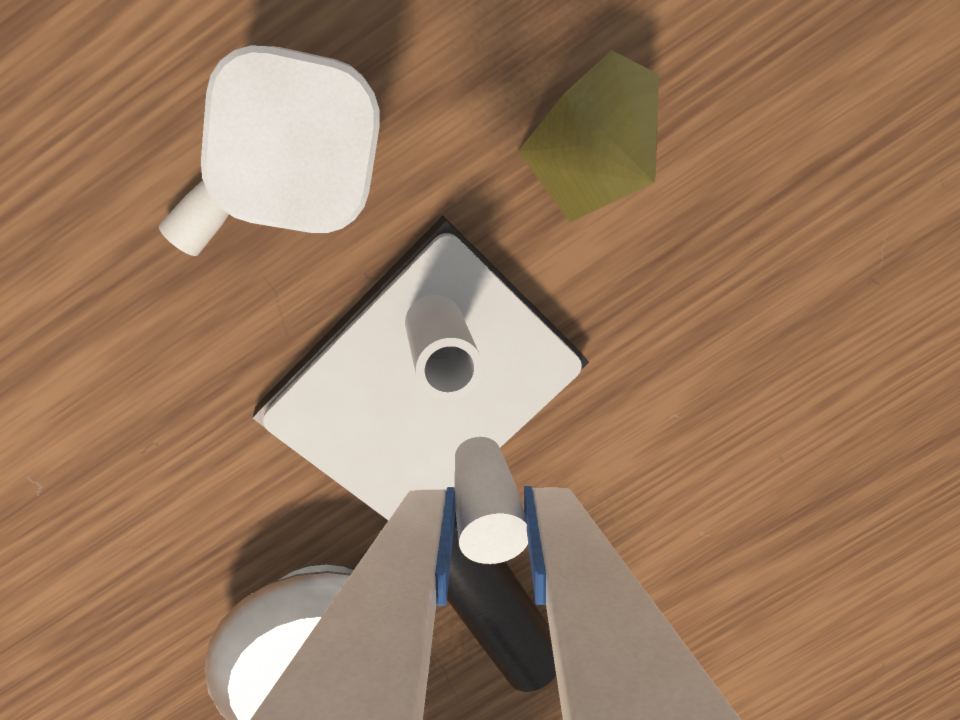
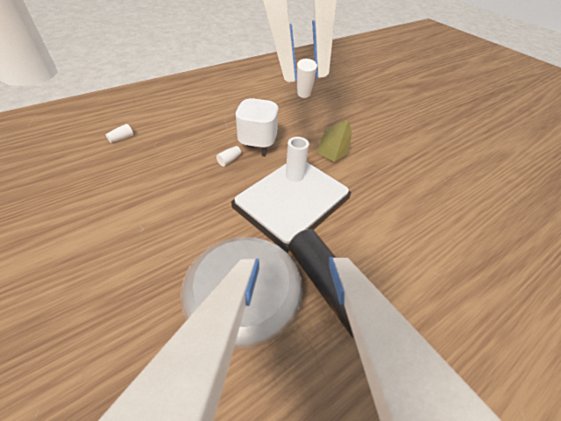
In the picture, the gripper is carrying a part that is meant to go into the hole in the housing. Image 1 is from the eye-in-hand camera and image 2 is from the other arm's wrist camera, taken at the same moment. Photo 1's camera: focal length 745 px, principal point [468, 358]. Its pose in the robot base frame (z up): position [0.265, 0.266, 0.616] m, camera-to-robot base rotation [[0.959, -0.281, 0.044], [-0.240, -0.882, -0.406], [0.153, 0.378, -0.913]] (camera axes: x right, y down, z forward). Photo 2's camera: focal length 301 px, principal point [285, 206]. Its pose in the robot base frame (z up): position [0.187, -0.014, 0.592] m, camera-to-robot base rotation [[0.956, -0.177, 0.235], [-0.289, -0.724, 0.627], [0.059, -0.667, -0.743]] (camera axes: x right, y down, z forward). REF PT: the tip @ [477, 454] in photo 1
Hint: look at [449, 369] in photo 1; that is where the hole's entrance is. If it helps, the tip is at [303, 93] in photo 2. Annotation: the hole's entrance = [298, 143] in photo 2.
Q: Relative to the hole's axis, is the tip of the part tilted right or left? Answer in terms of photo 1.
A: right

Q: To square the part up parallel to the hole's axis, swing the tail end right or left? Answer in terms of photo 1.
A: right

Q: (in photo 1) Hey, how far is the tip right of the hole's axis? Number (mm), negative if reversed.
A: 0.0

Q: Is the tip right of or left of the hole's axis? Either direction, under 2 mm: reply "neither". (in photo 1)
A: neither

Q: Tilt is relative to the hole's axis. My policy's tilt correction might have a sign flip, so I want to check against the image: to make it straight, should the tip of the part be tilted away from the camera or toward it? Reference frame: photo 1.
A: The tip should be tilted away from the camera.

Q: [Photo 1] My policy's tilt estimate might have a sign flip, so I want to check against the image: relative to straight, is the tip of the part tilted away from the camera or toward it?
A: The tip is tilted toward the camera.
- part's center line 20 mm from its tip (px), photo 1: [492, 525]
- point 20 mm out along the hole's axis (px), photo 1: [460, 402]
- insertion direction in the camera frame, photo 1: [-0.15, -0.38, 0.91]
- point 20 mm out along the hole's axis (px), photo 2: [300, 122]
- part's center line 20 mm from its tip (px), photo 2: [306, 69]
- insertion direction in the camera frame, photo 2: [-0.06, 0.67, 0.74]
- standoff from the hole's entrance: 45.3 mm
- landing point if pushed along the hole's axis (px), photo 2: [298, 143]
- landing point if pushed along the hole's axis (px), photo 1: [449, 369]

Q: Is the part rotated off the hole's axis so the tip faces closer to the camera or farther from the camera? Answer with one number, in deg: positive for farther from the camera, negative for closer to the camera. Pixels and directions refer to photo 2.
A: +12
